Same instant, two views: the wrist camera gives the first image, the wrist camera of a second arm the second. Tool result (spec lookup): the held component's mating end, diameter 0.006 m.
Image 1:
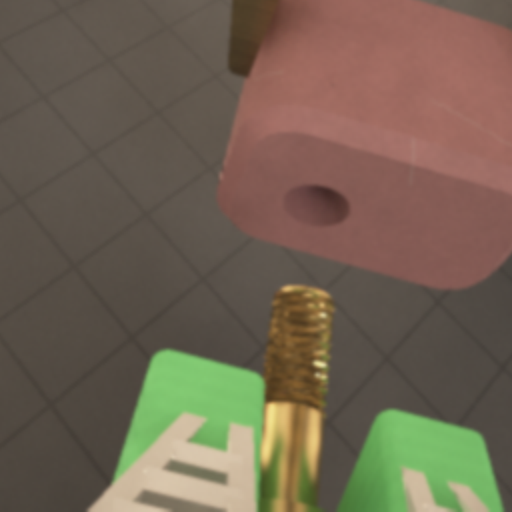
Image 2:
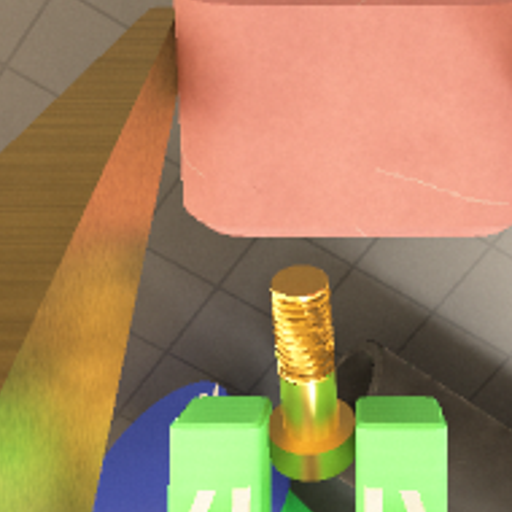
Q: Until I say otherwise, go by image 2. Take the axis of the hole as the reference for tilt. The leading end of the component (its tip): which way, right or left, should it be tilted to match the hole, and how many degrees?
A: Right, 3°
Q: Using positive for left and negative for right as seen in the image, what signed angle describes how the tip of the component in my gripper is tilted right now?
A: 3°
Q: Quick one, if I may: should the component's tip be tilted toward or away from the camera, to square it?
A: Away
